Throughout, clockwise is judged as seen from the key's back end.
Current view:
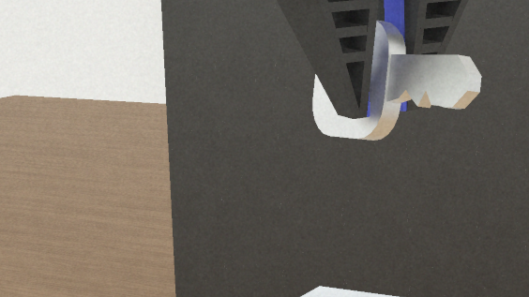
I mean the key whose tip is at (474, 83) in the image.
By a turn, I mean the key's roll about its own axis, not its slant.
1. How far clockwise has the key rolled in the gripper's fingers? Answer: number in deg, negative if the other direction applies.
-13.0
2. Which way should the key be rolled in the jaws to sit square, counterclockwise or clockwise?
Clockwise
